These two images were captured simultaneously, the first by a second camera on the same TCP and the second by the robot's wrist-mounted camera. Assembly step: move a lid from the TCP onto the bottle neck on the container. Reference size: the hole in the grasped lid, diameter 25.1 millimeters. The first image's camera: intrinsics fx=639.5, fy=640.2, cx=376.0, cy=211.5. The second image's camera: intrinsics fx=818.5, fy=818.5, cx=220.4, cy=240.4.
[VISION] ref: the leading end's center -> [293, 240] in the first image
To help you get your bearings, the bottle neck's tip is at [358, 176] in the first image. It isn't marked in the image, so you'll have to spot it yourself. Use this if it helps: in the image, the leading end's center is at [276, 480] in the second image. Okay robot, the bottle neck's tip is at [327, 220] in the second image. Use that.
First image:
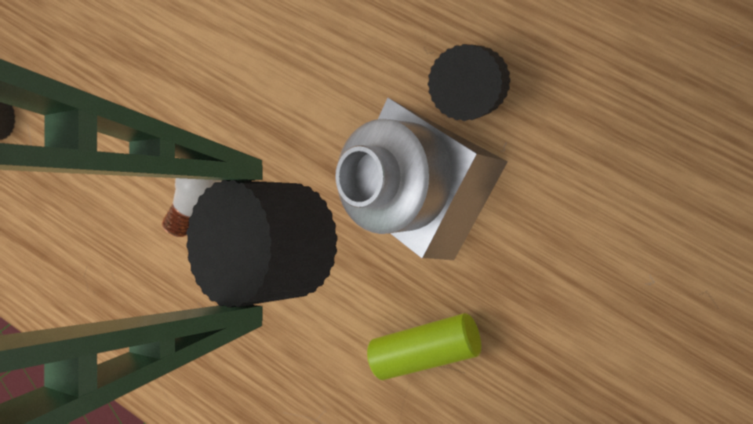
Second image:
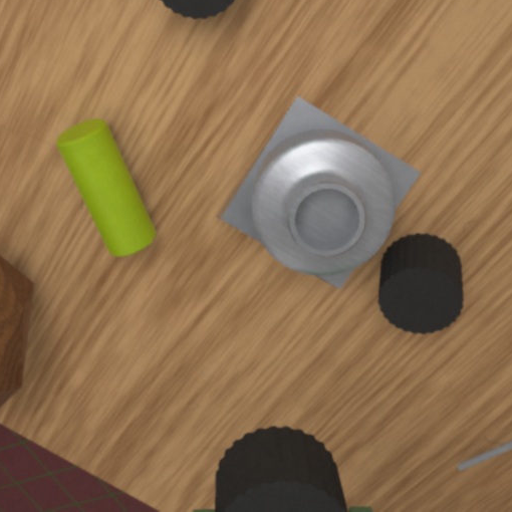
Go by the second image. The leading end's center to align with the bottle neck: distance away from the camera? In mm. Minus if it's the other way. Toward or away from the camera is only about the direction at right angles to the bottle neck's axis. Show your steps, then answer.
The second image: leading end at [276, 480], bottle neck at [327, 220]
The first image: leading end at [293, 240], bottle neck at [358, 176]
Let g be the gap along the axis, d the offset away from the second image's camera, and s the offset to the right in the second image
s ≈ -23.1 mm
In the second image it looks 54.7 mm out along the axis: 0.28 g + 0.95 d + 0.16 s = 54.7
In the first image it looks 16.3 mm out along the axis: 0.62 g - 0.77 d + 0.14 s = 16.3
Solving: g = 78.9 mm, d = 38.2 mm
Final answer: -38.2
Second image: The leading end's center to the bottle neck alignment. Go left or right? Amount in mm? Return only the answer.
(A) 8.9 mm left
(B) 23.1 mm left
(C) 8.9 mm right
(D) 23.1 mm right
D
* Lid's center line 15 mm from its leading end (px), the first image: [249, 242]
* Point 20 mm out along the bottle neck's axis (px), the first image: [324, 176]
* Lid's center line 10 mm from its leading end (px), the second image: [279, 506]
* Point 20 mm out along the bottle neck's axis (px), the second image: [332, 238]
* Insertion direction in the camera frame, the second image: [0.04, -0.29, 0.96]
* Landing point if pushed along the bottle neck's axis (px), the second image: [271, 342]
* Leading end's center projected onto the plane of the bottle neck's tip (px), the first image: [451, 222]
